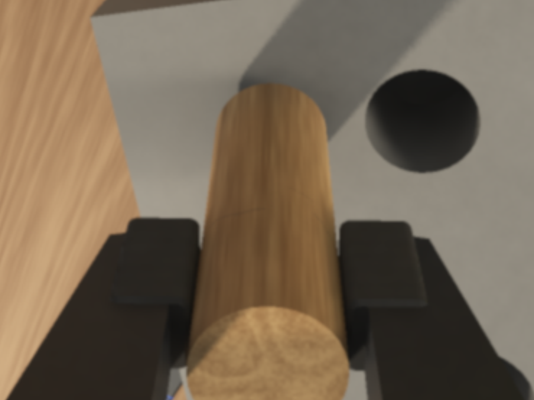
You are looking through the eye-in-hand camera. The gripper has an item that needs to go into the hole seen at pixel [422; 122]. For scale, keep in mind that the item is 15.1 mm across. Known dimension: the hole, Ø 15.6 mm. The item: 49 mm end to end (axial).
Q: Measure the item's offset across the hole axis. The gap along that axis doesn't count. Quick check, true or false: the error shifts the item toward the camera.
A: False
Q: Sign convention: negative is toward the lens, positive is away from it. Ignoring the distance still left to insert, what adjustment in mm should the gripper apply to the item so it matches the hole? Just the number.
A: -4.2
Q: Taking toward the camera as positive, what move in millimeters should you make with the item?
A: 4.2 mm
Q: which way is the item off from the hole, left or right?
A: left
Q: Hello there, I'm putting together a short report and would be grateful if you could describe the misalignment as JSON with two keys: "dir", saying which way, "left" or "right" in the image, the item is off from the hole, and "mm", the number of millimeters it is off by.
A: {"dir": "left", "mm": 20.1}
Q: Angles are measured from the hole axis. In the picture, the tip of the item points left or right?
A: left
